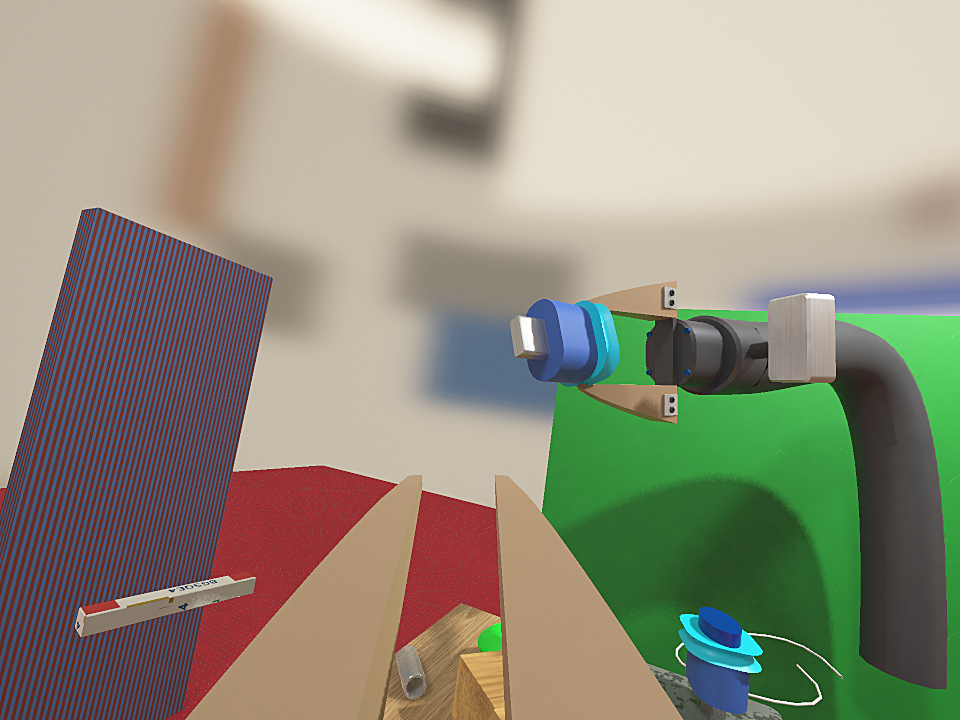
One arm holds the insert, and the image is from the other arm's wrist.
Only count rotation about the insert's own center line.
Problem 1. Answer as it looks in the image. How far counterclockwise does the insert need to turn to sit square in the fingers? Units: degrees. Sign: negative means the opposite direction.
-18.2
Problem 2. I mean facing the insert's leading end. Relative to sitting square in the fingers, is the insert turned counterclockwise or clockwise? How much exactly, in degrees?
counterclockwise, 18.2°
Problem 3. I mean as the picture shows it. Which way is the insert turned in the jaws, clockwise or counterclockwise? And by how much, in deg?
counterclockwise, 18.2°
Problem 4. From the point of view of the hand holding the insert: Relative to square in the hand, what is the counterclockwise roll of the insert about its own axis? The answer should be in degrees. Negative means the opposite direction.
-18.2
